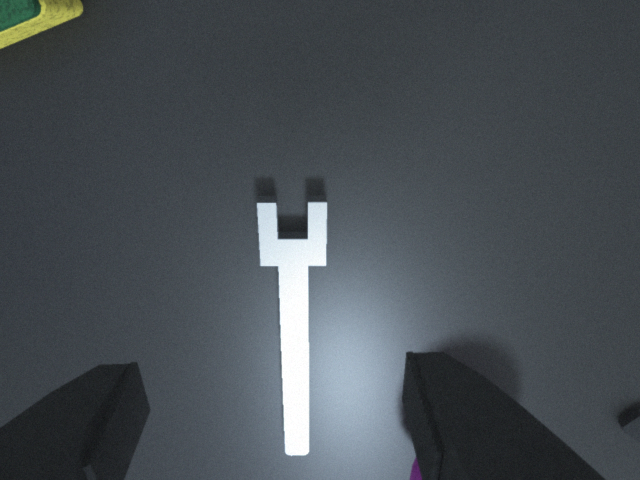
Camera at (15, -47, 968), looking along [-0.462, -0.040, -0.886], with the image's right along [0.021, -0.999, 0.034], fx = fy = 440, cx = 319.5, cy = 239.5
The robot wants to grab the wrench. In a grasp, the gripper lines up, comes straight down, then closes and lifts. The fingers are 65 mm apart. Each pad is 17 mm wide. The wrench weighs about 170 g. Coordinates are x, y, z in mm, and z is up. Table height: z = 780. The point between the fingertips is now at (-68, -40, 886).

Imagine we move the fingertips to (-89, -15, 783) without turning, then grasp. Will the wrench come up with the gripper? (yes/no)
no

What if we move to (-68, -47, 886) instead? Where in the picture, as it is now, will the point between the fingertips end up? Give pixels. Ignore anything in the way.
(302, 380)

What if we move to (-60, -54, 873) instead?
(328, 322)

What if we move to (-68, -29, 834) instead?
(252, 272)
